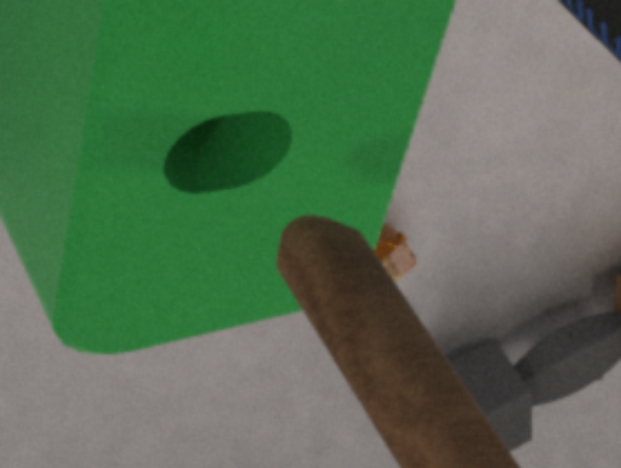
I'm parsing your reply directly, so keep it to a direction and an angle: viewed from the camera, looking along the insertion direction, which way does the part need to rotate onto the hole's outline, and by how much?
counterclockwise 21°
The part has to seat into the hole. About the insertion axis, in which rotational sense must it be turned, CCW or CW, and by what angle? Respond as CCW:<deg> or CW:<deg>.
CCW:21
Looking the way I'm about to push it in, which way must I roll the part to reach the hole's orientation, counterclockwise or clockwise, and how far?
Counterclockwise, 21°.
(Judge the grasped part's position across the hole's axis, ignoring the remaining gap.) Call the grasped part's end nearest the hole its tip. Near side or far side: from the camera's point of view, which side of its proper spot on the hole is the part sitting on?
Far side
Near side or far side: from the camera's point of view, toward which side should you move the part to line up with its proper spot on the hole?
Near side
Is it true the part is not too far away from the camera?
No
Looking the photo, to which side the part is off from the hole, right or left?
Right
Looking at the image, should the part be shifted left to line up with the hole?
Yes
